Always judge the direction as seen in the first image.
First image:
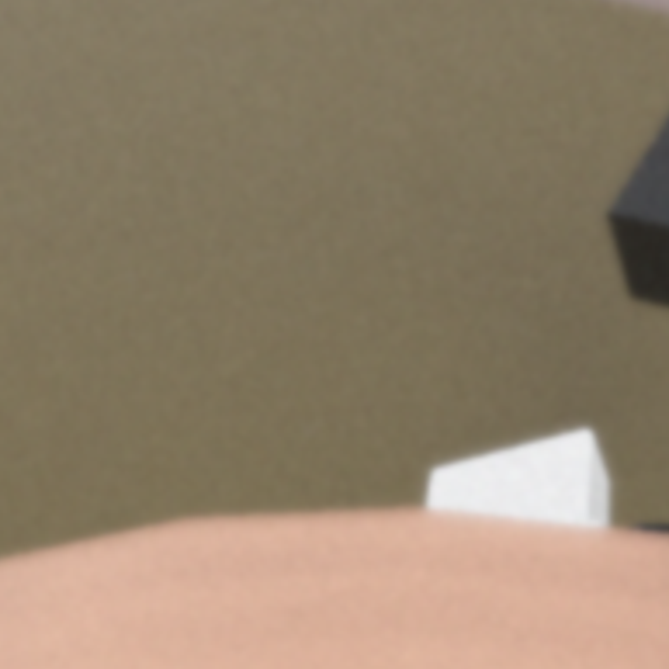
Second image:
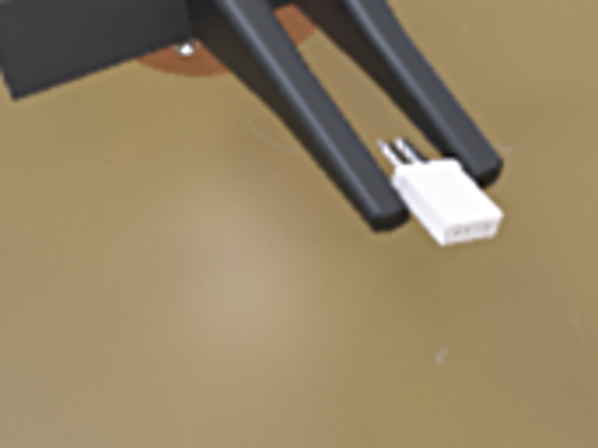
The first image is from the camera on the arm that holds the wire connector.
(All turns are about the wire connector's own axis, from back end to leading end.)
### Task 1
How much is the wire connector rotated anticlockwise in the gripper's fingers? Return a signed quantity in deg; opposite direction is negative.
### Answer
19
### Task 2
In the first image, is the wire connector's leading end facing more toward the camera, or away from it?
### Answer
away
